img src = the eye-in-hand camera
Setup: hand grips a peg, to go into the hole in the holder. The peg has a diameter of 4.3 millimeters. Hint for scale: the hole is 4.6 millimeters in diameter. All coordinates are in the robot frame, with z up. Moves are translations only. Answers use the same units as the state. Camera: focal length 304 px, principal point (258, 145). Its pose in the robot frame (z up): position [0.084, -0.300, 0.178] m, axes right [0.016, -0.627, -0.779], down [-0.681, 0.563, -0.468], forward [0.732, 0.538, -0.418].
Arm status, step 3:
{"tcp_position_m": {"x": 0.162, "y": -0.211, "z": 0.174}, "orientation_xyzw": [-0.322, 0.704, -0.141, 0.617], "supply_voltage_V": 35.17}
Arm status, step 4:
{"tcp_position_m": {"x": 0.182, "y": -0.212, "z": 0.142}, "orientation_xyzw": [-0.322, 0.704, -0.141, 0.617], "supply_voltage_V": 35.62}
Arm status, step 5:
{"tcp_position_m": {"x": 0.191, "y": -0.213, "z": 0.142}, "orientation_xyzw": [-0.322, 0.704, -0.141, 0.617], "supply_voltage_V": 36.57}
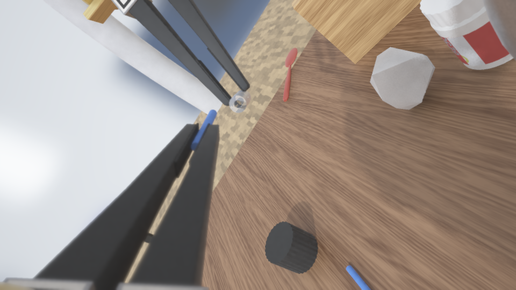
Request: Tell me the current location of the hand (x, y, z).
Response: {"x": 0.191, "y": -0.213, "z": 0.142}
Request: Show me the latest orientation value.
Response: [-0.322, 0.704, -0.141, 0.617]
